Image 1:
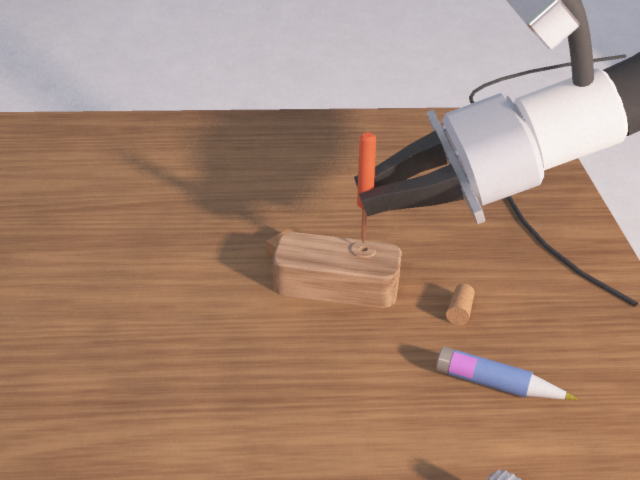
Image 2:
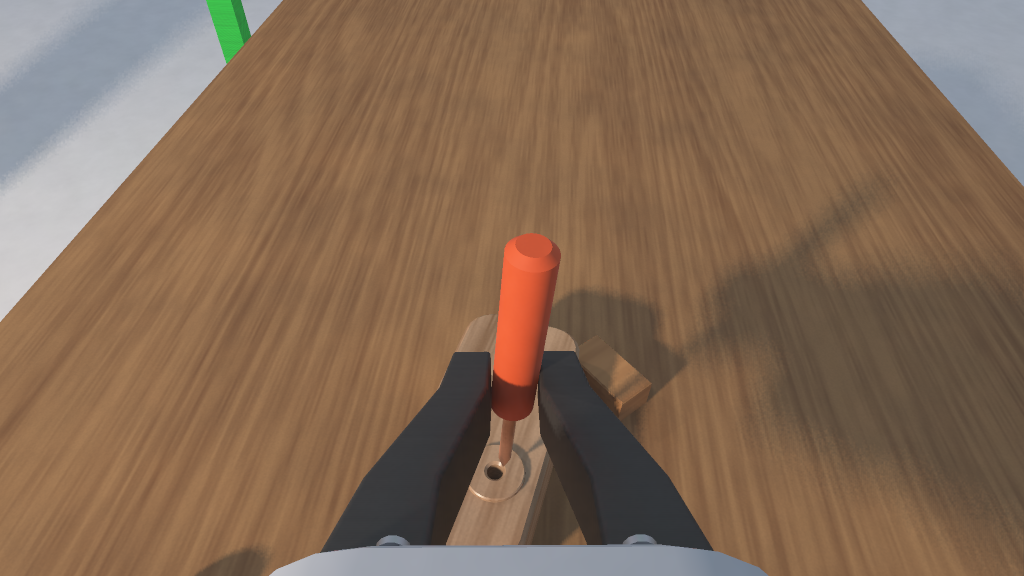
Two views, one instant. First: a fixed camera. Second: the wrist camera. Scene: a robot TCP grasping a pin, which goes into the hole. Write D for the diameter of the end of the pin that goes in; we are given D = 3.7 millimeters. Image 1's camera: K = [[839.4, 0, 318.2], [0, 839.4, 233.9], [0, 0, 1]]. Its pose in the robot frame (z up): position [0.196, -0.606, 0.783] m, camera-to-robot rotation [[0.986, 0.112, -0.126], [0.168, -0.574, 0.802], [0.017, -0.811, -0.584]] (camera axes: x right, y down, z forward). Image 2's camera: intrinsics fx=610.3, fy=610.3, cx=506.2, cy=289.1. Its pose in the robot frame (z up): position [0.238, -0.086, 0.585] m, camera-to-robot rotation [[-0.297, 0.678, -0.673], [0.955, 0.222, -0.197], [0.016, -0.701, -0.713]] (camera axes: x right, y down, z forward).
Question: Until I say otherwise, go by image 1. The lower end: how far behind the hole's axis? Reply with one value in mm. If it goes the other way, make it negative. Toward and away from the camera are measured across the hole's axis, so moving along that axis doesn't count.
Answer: 2.5
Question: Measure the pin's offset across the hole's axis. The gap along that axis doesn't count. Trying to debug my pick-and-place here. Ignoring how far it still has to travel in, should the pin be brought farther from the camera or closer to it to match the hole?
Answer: Closer
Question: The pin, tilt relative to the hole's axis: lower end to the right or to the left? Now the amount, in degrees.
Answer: right, 1°
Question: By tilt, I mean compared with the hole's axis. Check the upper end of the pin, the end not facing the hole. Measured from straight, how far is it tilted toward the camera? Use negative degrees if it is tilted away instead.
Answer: -3°
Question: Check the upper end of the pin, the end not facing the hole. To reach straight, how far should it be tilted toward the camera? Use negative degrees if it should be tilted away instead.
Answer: 3°
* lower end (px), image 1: x=363, y=243
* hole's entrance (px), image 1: x=363, y=248
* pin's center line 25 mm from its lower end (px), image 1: x=364, y=214
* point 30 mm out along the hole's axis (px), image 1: x=365, y=215
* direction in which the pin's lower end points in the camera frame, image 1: [-0.01, 0.84, 0.54]
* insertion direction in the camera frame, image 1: [-0.02, 0.81, 0.58]
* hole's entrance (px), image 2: x=495, y=470
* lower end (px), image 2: x=503, y=465
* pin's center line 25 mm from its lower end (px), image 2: x=509, y=419
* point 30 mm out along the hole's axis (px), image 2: x=495, y=416
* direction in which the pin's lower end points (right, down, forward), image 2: [-0.07, 0.70, 0.71]
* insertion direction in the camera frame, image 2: [-0.02, 0.70, 0.71]
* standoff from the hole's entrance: 3.2 mm
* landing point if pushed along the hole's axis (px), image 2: x=503, y=471
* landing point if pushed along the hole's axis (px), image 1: x=363, y=246
